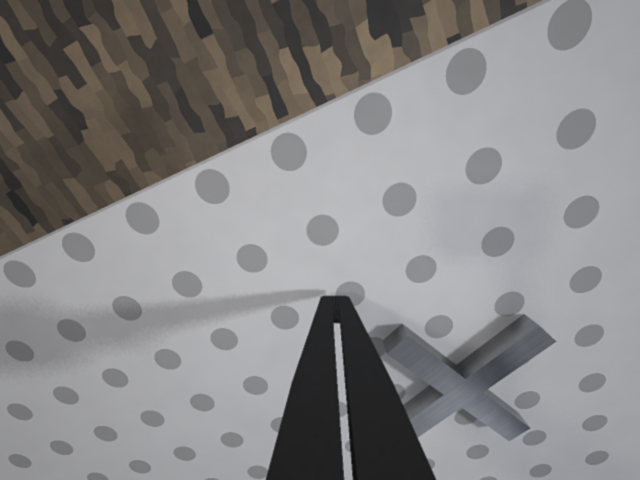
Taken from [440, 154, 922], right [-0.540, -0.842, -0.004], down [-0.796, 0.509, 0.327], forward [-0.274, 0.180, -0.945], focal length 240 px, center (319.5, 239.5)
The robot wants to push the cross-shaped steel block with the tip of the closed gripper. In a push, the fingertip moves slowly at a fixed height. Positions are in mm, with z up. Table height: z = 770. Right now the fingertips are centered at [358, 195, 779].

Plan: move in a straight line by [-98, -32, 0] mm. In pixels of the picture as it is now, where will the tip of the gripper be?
[435, 370]

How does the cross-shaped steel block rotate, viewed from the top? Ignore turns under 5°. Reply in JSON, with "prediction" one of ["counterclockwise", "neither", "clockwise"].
{"prediction": "neither"}

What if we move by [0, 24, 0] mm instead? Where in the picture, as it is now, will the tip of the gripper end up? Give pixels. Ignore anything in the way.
[305, 313]
